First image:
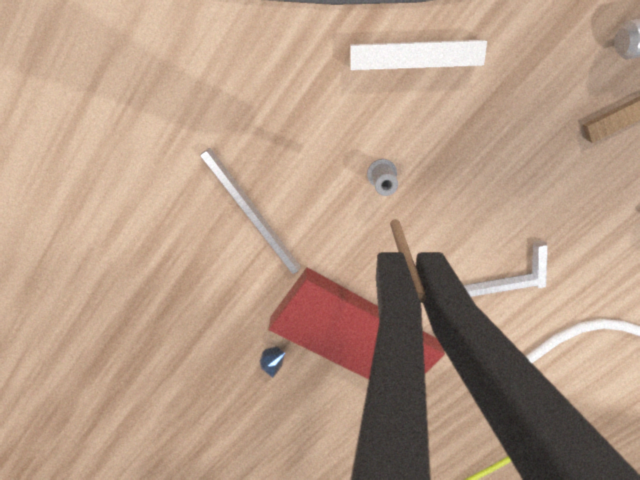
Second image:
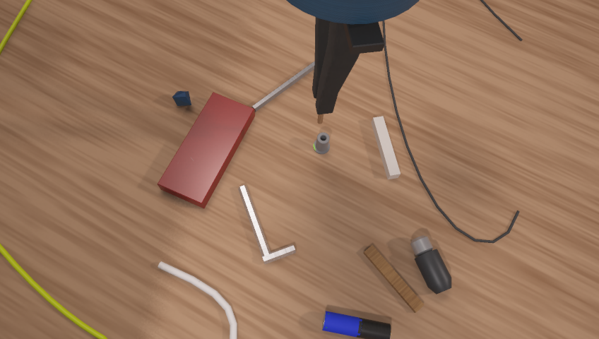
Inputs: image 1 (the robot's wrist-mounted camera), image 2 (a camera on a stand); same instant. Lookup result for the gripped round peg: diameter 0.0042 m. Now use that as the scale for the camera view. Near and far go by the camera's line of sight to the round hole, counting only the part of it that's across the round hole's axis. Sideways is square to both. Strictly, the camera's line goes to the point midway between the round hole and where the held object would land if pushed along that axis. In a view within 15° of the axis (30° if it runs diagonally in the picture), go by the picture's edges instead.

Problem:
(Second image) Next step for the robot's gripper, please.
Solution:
Move the gripped round peg 5.4 mm to the right and 1.8 mm further from the camera. Then guide it straight in.
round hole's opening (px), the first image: (386, 185)
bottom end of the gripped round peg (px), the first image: (395, 223)
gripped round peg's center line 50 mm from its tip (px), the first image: (418, 295)
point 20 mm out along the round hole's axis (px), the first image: (393, 201)
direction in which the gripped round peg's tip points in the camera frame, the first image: [0.00, -0.49, 0.87]
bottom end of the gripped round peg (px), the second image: (319, 121)
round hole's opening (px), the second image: (323, 137)
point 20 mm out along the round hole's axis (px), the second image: (325, 126)
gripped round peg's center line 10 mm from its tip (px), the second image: (320, 115)
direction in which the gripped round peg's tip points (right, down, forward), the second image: [-0.02, 0.38, 0.92]
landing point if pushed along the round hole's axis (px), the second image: (316, 138)
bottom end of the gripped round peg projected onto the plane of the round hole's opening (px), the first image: (385, 196)
